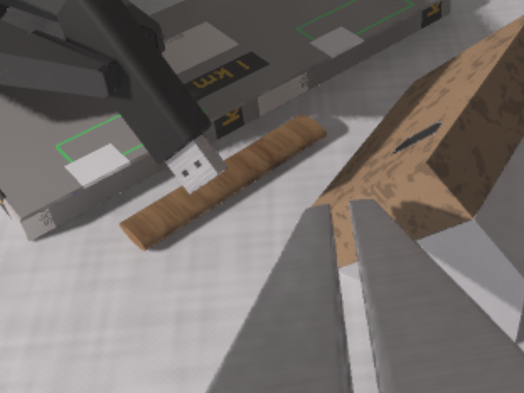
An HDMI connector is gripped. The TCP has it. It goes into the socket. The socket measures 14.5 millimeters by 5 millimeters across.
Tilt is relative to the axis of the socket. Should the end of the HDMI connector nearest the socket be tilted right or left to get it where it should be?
right
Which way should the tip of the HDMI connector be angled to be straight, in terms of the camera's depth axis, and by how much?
Away from the camera, 5°
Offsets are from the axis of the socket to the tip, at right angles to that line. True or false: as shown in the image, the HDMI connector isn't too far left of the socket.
False
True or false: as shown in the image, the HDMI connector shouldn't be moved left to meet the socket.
True
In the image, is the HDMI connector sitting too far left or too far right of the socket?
Left
